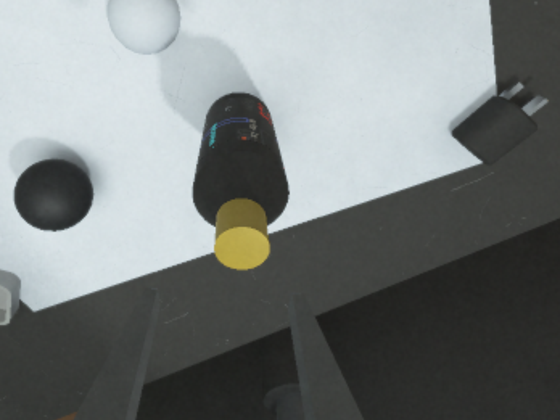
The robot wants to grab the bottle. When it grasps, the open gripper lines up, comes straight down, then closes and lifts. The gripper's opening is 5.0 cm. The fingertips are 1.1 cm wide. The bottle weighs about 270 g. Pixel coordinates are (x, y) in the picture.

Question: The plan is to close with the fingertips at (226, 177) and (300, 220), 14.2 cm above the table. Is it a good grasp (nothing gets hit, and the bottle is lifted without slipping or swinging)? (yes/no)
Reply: no
